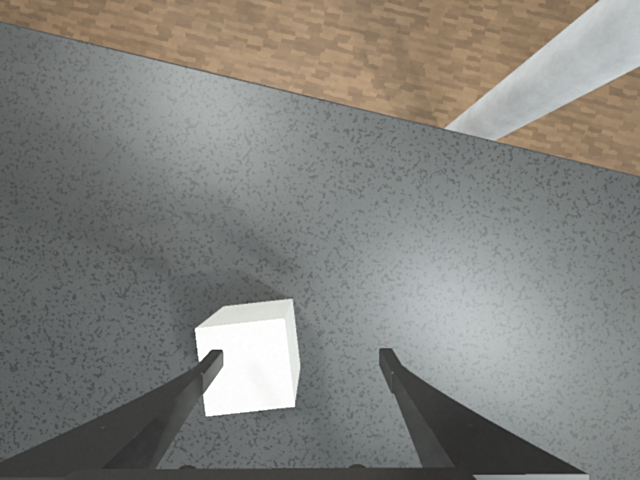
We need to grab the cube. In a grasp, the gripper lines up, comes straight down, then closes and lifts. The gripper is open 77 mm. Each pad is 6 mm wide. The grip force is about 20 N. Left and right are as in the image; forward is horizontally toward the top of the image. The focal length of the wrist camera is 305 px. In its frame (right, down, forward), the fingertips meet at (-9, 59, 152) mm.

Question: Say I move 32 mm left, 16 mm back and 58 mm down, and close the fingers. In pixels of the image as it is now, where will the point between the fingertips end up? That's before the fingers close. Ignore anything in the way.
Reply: (260, 345)

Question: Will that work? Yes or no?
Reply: Yes
